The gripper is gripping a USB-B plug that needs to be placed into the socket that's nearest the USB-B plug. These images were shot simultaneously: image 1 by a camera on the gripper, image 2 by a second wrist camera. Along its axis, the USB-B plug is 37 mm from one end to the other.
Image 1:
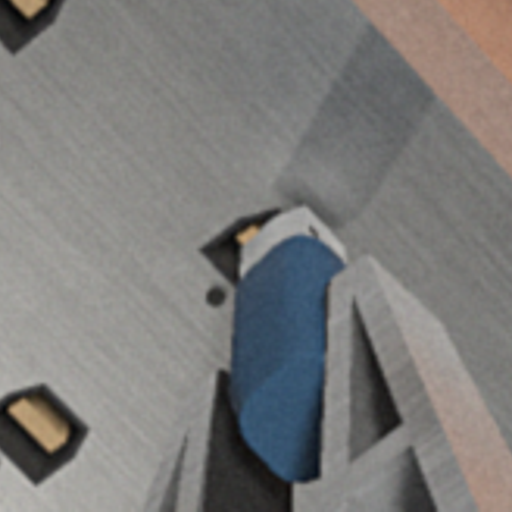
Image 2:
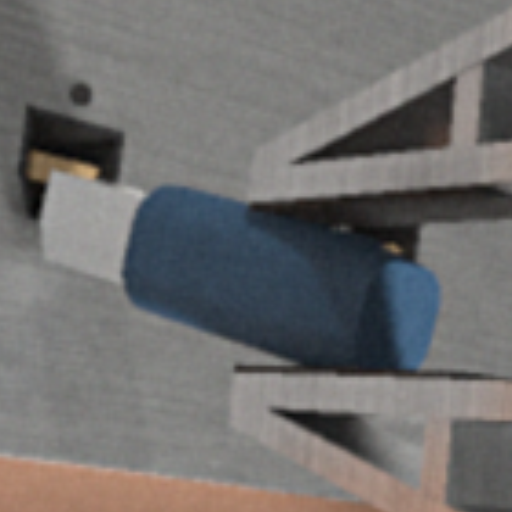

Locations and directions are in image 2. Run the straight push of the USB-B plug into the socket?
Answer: Not yet. Swing the USB-B plug's back end 13° up in the image and 3° toward the camera, pivoting on its tip. Turn it 2° clockwise, as seen from its back end. Shift the USB-B plug 4.0 mm up in the image and 1.3 mm away from the camera. Then push it straight in.
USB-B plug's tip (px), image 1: [297, 250]
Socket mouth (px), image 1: [266, 258]
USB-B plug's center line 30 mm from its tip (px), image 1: [302, 380]
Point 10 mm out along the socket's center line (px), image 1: [256, 317]
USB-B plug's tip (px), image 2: [78, 220]
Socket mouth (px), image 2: [69, 172]
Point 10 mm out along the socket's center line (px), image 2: [141, 168]
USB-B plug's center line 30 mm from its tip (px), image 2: [329, 299]
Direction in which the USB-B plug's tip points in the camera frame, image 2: [-0.77, -0.27, 0.58]
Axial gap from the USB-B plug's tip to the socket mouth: 2.5 mm
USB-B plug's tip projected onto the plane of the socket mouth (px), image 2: [61, 220]
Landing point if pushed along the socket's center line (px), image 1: [299, 237]

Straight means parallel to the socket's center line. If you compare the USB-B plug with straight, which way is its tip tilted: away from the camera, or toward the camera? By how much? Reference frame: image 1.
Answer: Away from the camera, 13 degrees
